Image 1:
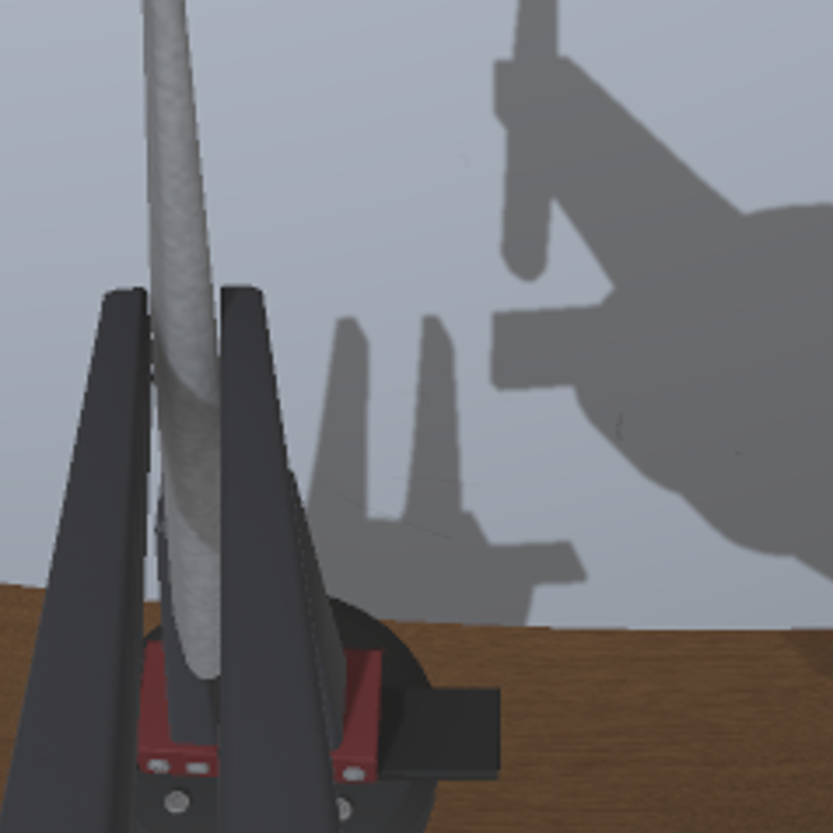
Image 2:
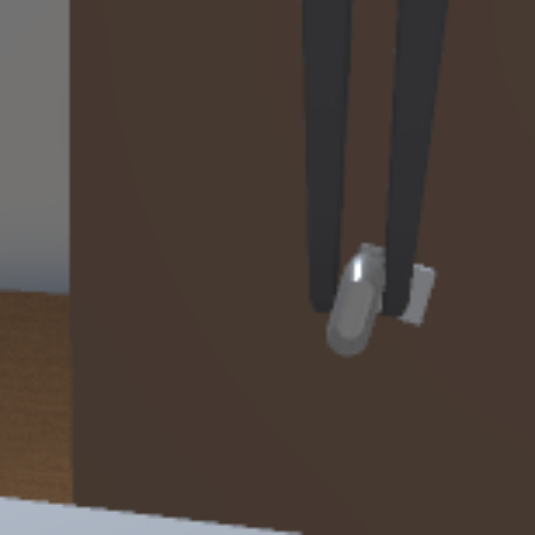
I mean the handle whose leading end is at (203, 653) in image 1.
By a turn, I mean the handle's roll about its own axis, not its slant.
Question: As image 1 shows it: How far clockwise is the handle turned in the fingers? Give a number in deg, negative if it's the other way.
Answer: -13

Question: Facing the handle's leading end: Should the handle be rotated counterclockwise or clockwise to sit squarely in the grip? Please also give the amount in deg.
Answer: Counterclockwise, 13 deg

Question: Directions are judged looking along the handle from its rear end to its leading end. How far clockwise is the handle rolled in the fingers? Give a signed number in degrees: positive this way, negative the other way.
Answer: -13

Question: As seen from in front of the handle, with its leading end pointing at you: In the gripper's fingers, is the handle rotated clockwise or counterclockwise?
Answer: Clockwise
